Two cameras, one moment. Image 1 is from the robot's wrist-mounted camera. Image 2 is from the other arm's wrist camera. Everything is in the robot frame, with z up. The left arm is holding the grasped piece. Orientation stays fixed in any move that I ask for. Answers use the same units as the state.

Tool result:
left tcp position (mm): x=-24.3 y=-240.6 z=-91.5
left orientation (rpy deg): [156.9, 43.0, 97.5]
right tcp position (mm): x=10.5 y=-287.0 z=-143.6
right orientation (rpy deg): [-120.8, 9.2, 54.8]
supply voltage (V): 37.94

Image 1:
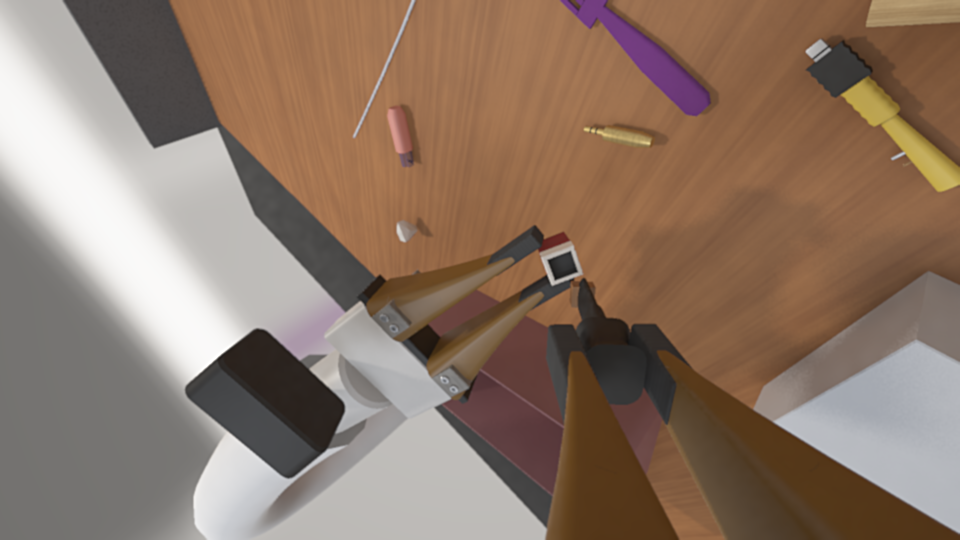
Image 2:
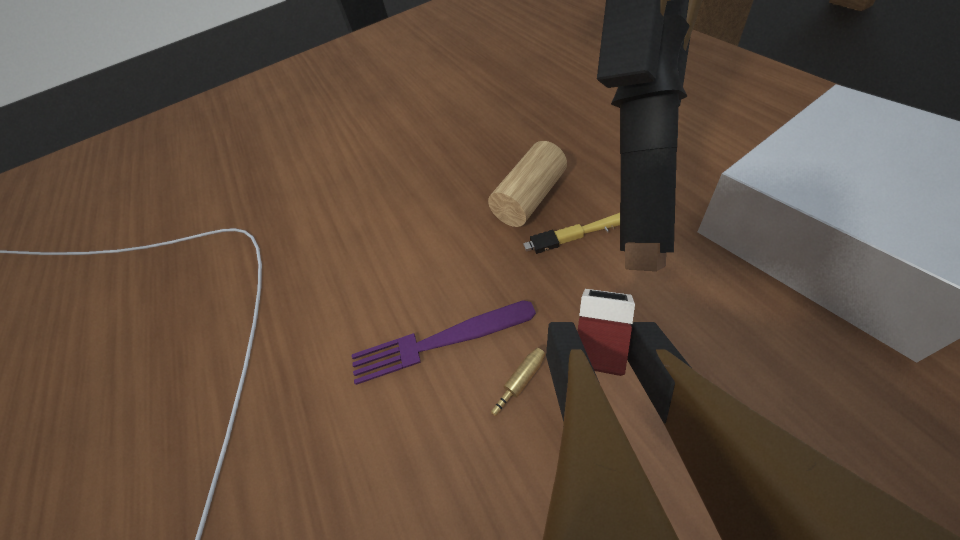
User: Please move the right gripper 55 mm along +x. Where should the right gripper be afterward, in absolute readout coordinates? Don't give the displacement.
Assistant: x=65.5 y=-287.0 z=-143.6
